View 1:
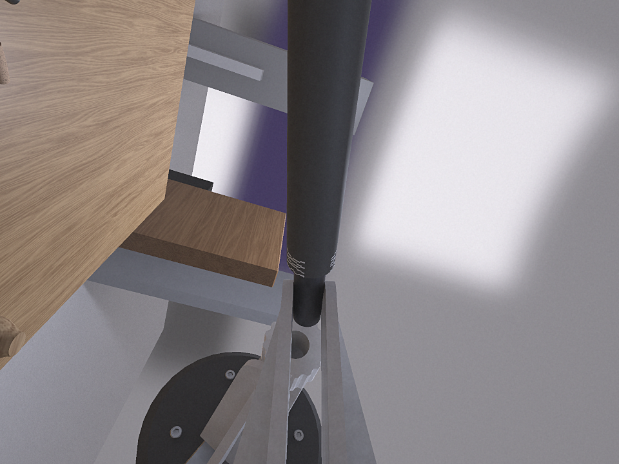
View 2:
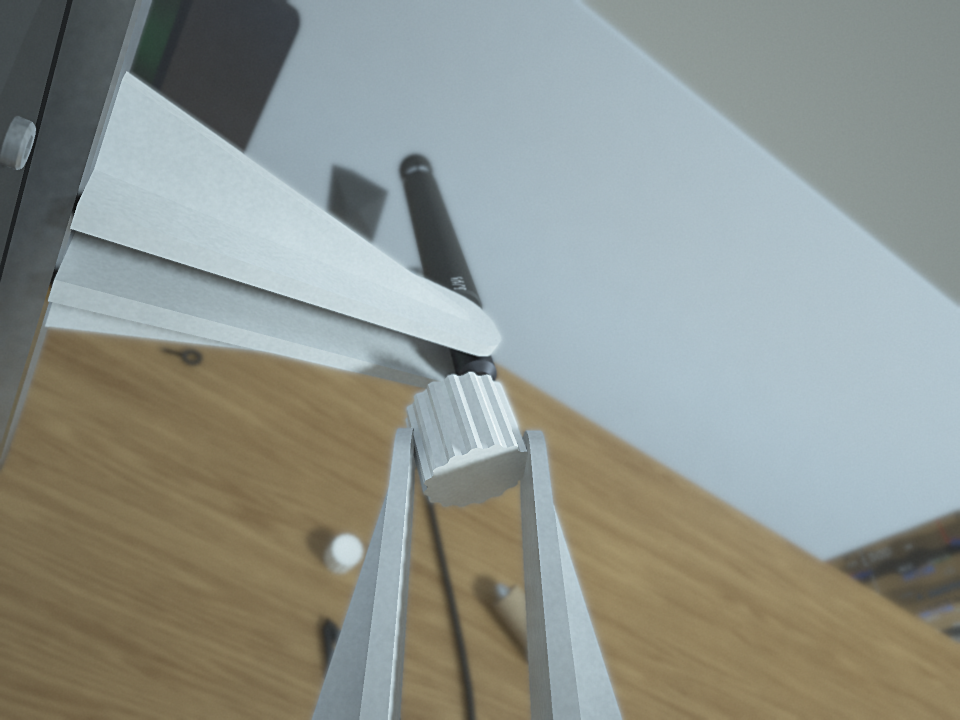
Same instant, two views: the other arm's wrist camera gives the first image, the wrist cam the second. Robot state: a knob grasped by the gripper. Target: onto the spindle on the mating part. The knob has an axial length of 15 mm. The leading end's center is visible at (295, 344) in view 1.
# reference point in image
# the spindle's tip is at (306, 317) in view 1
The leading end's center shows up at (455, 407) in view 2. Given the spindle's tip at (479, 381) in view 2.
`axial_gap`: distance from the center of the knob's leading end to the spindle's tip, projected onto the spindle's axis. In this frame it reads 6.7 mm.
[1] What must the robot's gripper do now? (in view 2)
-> Tilt the knob's back end 3 deg left and 11 deg toward the camera, pivoting on its leading end. Shift the knob 6 mm right and 1 mm away from the camera. Then guide it straight on.
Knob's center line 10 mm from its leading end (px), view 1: (291, 354)
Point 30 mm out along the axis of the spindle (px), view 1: (303, 366)
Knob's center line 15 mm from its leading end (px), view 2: (477, 476)
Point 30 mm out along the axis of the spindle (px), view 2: (516, 504)
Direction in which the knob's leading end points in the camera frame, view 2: [-0.28, -0.73, 0.63]
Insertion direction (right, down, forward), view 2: [-0.19, -0.61, 0.77]
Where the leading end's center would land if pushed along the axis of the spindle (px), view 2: (450, 384)
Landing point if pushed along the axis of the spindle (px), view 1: (295, 332)

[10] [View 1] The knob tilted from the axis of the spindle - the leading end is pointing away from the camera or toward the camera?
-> Toward

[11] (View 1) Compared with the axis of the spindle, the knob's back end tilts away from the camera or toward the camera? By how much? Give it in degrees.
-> Away, 10 deg
